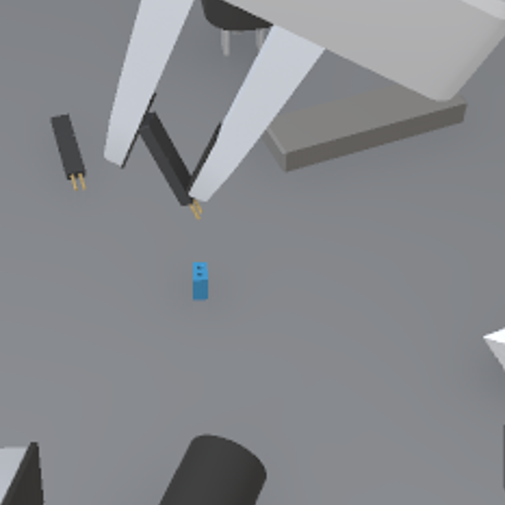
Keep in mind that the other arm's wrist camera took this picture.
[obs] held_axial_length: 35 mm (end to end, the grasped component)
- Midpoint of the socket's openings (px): (200, 270)
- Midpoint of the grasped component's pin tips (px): (199, 215)
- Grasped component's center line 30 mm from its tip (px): (153, 133)
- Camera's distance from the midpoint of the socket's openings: 28.5 cm
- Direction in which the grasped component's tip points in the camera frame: [0.38, 0.70, 0.61]
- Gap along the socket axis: 15.8 mm
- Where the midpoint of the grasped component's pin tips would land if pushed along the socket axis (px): (200, 253)
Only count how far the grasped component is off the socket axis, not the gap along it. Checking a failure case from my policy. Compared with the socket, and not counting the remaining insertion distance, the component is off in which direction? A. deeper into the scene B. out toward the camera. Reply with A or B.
A
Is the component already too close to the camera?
No
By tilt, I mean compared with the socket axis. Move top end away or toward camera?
toward
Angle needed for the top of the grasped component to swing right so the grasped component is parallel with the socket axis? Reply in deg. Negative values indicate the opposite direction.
+23
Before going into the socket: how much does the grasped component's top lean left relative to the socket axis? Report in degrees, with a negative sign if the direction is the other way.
+23
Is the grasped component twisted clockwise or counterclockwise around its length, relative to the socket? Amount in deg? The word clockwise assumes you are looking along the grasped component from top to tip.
Hard to tell from this view: probably between 24° clockwise and 29° counterclockwise. I'd look again from closer, or from another side.
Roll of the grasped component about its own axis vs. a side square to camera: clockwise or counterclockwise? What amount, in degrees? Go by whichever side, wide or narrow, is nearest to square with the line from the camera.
Hard to tell from this view: somewhere between 67° clockwise and 14° clockwise. A closer look or another angle would help.
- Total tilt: 24°
